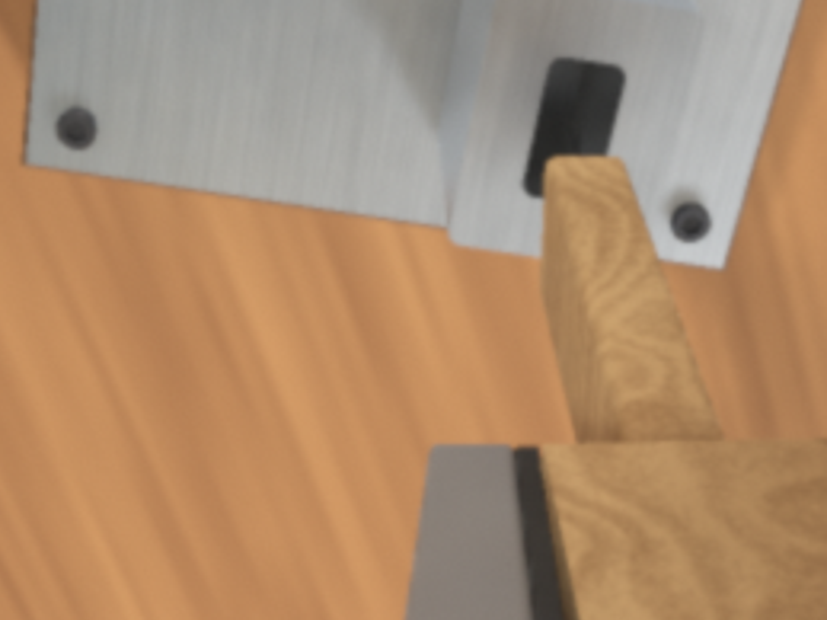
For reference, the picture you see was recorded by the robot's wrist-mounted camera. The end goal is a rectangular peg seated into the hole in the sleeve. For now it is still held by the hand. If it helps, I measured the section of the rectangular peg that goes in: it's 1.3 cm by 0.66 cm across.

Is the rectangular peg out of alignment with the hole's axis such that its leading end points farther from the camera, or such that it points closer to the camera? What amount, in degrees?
1.8° closer
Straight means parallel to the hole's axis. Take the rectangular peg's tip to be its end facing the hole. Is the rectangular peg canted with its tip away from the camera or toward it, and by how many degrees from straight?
Tip toward the camera, 1.8°
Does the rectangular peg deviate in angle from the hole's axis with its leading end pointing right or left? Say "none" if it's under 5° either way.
none
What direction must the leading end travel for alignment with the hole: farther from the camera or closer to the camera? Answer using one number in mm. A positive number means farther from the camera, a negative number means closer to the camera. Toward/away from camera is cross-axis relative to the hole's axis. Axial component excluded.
-2
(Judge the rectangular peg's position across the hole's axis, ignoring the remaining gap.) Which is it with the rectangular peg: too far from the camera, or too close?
Too far from the camera, 2 mm.
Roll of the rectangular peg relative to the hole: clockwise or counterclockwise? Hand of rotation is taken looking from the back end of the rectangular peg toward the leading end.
counterclockwise
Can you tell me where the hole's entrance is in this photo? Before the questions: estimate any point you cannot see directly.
(573, 132)
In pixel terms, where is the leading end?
(581, 228)
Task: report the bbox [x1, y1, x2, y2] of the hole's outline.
[519, 54, 629, 207]
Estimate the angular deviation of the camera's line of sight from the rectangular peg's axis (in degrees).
27.0
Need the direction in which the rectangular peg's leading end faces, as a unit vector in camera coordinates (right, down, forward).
[-0.04, -0.55, 0.84]
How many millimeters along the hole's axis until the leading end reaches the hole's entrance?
15 mm
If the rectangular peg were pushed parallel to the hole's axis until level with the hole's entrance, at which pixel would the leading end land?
(563, 160)
